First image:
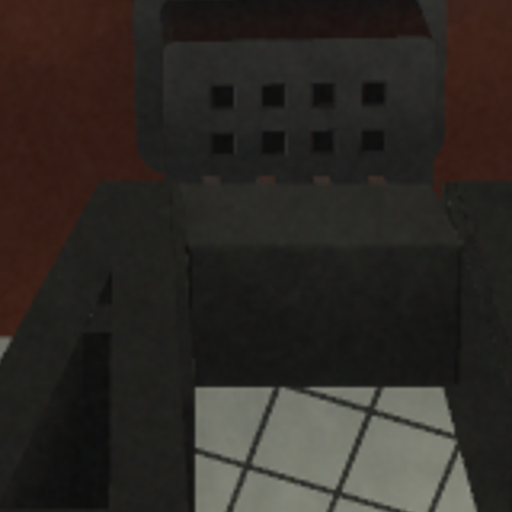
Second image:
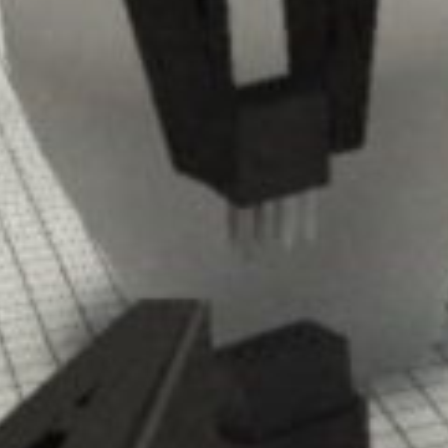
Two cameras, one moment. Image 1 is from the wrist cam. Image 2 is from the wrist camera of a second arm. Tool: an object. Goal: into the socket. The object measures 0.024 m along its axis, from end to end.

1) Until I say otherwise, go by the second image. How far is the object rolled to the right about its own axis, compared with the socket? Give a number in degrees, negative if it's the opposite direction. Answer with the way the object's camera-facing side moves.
-1

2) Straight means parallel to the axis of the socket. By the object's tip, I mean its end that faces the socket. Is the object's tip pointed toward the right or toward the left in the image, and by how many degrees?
Toward the left, 4°

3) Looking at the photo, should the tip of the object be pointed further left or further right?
It should be pointed further right.

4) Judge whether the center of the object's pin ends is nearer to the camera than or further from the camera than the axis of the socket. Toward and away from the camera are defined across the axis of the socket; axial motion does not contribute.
further

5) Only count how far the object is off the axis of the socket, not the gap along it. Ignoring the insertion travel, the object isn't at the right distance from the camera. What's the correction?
Bring it closer to the camera.

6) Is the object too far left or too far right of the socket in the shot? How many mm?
Right, 0.9 mm

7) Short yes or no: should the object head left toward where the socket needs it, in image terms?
Yes

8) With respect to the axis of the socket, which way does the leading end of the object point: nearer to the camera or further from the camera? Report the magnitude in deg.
further, 7°

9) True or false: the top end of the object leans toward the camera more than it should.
True
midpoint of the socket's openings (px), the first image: (298, 120)
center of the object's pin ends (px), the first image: (293, 211)
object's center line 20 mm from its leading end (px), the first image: (317, 296)
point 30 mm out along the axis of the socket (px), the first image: (333, 296)
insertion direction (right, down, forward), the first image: [0.00, -0.30, 0.95]
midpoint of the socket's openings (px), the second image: (275, 346)
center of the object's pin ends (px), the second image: (271, 244)
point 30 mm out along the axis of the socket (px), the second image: (256, 150)
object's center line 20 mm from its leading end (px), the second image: (270, 117)
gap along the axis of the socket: 15.2 mm
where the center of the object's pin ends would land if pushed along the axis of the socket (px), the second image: (280, 342)
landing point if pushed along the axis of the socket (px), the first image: (278, 128)

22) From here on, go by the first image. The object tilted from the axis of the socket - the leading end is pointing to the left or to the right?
left

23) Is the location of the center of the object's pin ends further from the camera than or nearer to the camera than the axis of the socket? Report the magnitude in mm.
further, 0.4 mm
